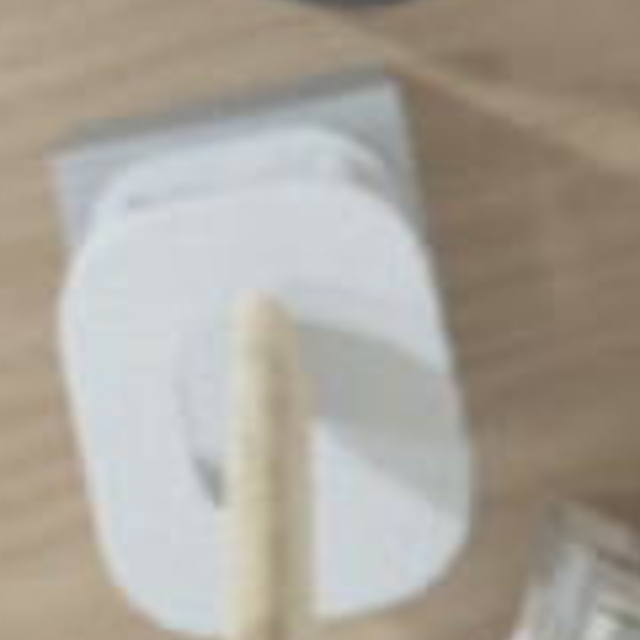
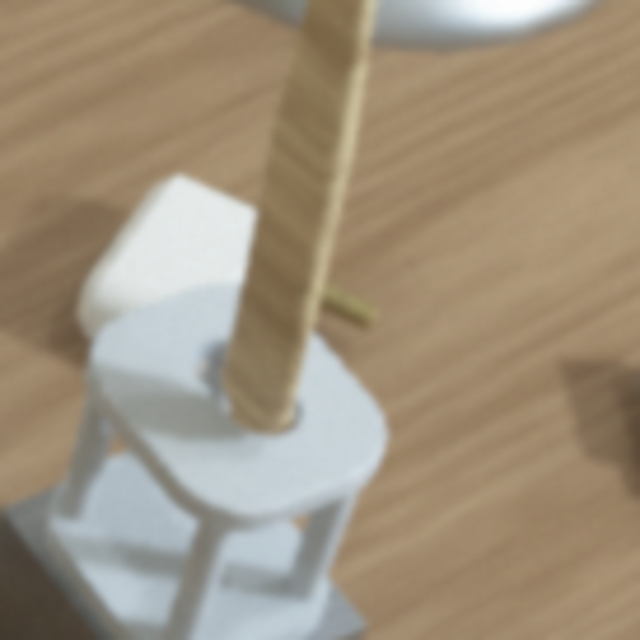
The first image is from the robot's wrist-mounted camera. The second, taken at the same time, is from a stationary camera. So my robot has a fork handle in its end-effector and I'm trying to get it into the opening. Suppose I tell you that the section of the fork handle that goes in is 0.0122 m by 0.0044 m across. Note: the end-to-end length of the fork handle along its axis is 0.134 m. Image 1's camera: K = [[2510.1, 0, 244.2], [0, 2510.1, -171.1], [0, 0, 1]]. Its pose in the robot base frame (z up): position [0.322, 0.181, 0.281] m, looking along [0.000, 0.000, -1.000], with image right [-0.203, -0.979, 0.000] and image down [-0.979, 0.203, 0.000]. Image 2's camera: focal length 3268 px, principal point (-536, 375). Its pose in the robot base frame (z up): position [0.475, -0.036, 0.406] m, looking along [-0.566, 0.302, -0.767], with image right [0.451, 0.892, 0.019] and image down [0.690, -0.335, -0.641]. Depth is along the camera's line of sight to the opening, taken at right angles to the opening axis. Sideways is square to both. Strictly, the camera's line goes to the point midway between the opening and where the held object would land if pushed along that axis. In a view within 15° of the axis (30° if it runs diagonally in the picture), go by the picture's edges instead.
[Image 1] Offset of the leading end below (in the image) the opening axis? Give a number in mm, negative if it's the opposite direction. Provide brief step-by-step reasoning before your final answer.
Leading end at (274, 345), opening at (244, 416)
Gap along the axis ≈ 1.4 mm
Pushed straight in, it lands at (274, 342)
Its miss has a component of 73.6 px toward the top of the picture
Scale that way ≈ 11.73 px/mm
Offset = 73.6 / 11.73 = 6.3 mm
Answer: -6.3
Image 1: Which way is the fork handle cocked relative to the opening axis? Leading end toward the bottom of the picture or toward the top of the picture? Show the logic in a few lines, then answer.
Leading end at (274, 345)
50 mm back along its center line: (270, 609)
If it were straight, that would be at (283, 504)
The difference has a component of 107.4 px toward the bottom of the picture
At about 15.41 px/mm, that's 107.4 / 15.41 = 7.0 mm
Its back end leans asin(7.0 / 50) = 8° that way, so its leading end points toward the top of the picture
Answer: up
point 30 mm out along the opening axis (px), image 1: (245, 511)
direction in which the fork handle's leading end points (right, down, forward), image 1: [0.02, -0.14, 0.99]
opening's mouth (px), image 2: (247, 386)
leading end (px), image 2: (251, 418)
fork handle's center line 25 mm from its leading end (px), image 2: (282, 276)
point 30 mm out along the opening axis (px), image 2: (294, 237)
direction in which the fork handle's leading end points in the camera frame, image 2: [0.00, 0.74, 0.67]
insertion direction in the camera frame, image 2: [-0.02, 0.64, 0.77]
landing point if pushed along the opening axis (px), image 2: (249, 425)
